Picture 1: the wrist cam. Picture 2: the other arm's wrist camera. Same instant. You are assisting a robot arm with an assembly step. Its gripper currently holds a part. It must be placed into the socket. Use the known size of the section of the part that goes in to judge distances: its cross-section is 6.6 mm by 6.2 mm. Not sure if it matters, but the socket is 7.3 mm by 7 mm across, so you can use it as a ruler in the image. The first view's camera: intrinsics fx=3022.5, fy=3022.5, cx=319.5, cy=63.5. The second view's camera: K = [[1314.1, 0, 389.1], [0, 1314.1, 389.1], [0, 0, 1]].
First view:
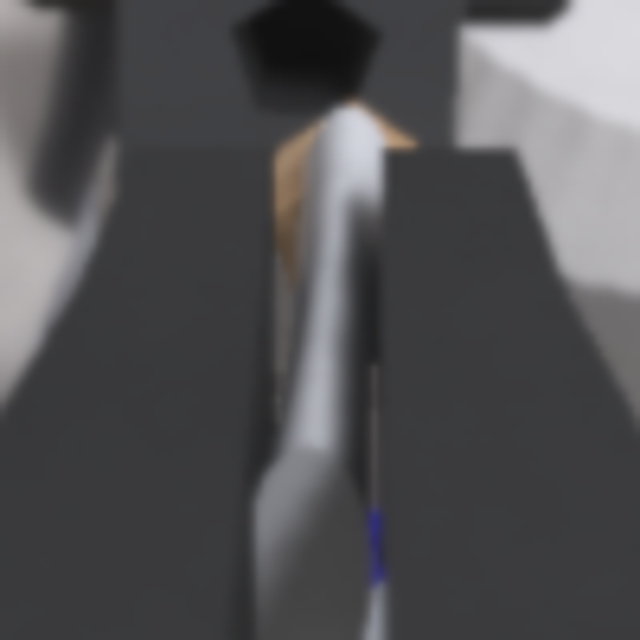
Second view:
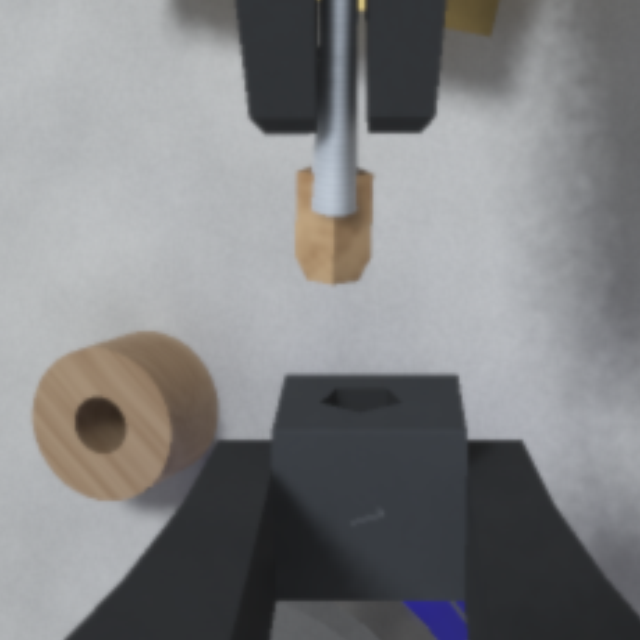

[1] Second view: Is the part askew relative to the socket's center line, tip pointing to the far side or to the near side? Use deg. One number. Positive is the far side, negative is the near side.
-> -1
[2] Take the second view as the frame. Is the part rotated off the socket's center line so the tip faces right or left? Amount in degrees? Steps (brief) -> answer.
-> Tip at (332, 278)
20 mm back along its center line: (338, 43)
If it were straight, that would be at (329, 44)
The difference has a component of 8.6 px right
At about 12.04 px/mm, that's 8.6 / 12.04 = 0.7 mm
Its tail end leans asin(0.7 / 20) = 2° that way, so its tip points left
Final answer: left, 2°
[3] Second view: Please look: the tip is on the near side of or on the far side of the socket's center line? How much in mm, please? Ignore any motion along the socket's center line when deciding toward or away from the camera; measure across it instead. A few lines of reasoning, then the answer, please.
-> The second view: tip at (332, 278), socket at (361, 398)
The first view: tip at (354, 155), socket at (305, 53)
Let g be the gap along the axis, d the offset away from the second view's camera, and s the offset to the right in the second view
s ≈ -2.4 mm
In the second view it looks 10.5 mm out along the axis: 0.95 g + 0.32 d = 10.5
In the first view it looks 4.4 mm out along the axis: 0.35 g + 0.94 d + 0.06 s = 4.4
Solving: g = 10.8 mm, d = 0.8 mm
Final answer: far side, 0.8 mm
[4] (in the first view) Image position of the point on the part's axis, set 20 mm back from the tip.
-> (333, 361)
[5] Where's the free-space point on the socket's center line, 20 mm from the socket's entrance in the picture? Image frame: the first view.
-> (295, 221)
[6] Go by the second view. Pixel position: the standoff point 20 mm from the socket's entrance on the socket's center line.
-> (359, 176)
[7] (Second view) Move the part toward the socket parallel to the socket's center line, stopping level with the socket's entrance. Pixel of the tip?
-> (334, 396)
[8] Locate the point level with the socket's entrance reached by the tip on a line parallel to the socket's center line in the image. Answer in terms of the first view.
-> (356, 68)
